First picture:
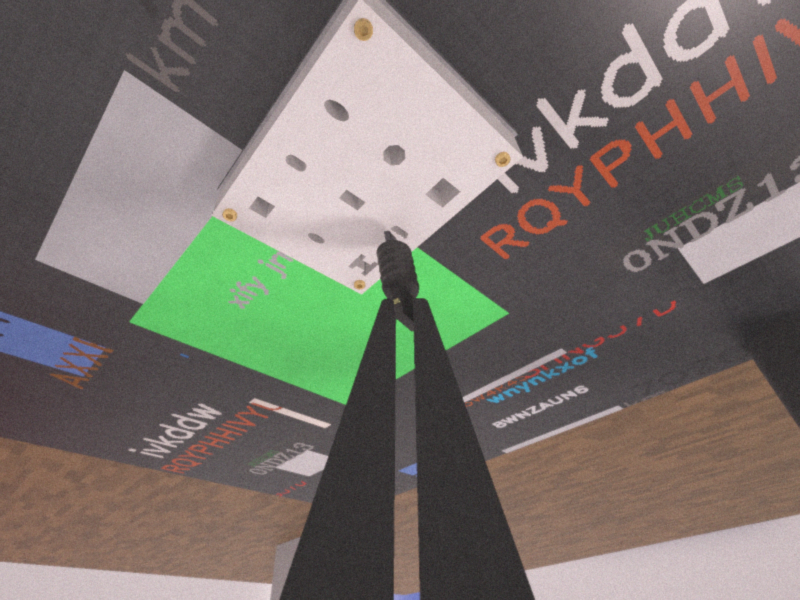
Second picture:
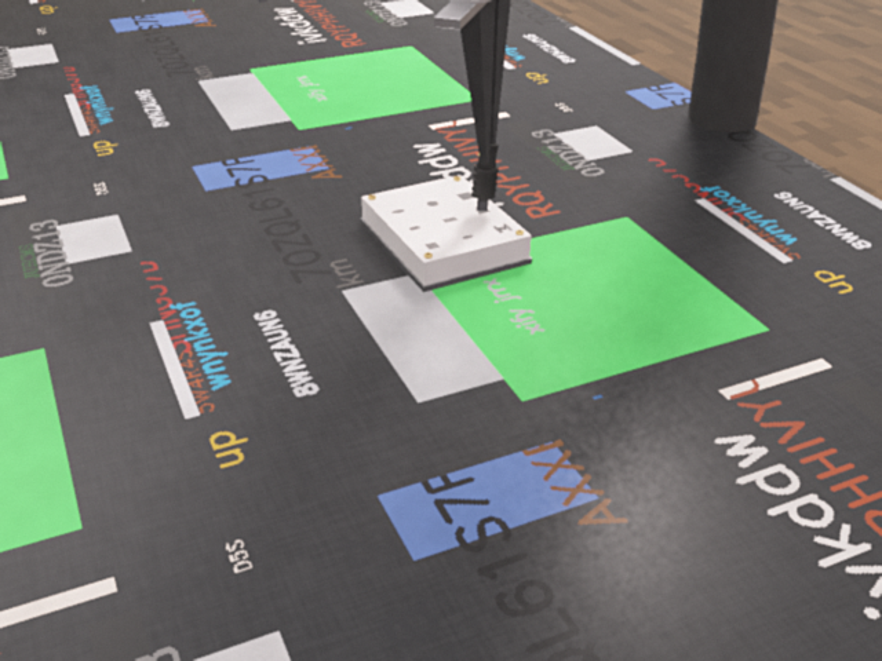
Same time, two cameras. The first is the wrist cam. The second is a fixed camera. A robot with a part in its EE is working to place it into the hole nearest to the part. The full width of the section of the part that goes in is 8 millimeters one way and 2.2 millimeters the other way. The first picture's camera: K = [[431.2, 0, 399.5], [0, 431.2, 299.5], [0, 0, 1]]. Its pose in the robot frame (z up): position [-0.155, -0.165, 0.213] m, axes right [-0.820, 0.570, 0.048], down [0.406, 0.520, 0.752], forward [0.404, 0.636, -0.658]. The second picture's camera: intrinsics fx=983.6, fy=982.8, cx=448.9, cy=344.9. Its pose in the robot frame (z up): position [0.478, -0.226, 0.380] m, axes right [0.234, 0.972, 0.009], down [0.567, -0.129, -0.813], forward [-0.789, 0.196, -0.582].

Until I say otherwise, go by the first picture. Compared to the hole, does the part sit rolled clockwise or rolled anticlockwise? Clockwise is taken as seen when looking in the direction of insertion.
Clockwise

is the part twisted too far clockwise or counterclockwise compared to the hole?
clockwise

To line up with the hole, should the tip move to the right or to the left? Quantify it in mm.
4 mm right

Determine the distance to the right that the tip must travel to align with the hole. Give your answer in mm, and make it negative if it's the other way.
4

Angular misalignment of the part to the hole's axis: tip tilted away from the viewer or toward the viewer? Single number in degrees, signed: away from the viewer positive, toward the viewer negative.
-3.0

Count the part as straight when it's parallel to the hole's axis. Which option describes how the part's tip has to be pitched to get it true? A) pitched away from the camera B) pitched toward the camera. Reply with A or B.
A

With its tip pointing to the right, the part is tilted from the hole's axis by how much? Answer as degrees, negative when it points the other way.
-5.5
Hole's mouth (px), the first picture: (400, 231)
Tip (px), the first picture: (390, 235)
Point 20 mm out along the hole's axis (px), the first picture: (402, 264)
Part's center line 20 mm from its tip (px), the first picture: (397, 269)
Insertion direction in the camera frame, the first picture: [-0.05, -0.75, 0.66]
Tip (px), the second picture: (481, 210)
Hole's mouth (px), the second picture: (483, 211)
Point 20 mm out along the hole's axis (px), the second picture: (484, 184)
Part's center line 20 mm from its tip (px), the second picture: (484, 182)
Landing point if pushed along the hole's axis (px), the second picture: (481, 214)
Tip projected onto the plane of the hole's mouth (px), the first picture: (390, 231)
